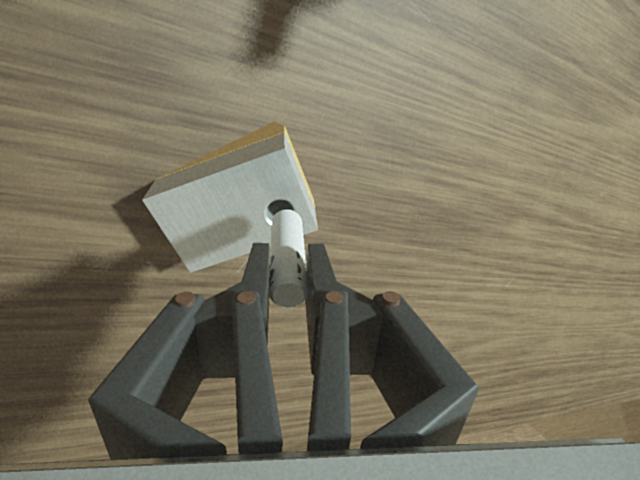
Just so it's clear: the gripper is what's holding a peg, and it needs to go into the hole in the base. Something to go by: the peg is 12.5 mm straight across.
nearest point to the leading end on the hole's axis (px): x=280, y=229

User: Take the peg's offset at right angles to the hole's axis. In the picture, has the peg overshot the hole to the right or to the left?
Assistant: It has overshot to the right.
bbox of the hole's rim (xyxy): [265, 200, 294, 225]

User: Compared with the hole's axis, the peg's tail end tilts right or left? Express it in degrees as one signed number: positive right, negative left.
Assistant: 0
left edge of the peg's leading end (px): x=274, y=221
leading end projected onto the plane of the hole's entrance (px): x=286, y=205
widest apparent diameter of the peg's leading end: 24 px
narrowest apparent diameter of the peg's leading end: 20 px
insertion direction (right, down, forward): [-0.08, -0.53, 0.84]
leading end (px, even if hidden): x=286, y=221
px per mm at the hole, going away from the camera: 2.0
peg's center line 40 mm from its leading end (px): x=288, y=281
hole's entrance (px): x=280, y=213

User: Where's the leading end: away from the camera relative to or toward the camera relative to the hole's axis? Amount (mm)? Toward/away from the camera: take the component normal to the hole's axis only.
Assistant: toward, 3.9 mm

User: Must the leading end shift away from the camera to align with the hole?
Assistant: yes
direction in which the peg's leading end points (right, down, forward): [-0.08, -0.53, 0.84]
